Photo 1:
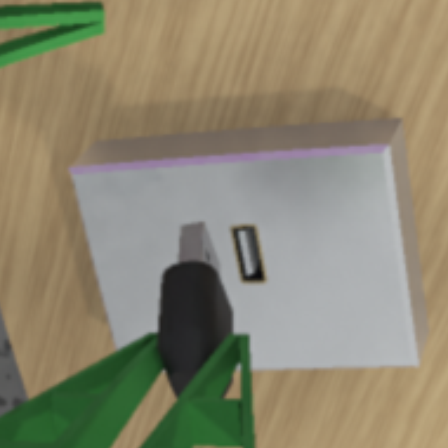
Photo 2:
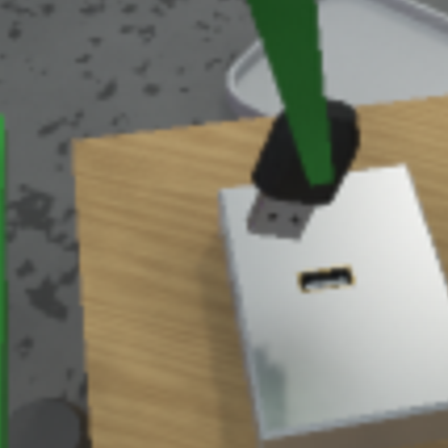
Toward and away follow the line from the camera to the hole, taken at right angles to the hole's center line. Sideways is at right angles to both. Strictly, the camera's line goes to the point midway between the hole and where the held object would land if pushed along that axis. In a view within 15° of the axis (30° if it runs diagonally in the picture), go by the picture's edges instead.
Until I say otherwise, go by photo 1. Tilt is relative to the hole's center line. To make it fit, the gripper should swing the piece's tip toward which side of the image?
Right
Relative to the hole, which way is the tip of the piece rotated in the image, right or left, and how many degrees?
Left, 22 degrees
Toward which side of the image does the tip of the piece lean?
Left
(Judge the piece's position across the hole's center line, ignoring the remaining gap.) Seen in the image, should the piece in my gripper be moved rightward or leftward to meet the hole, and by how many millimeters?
Rightward, 8.8 mm
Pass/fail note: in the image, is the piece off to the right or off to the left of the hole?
Off to the left
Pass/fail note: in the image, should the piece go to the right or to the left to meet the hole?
To the right
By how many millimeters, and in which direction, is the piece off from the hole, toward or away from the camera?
9.5 mm toward the camera
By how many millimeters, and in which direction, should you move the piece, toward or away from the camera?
9.5 mm away from the camera
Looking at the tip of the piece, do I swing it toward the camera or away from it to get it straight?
Away
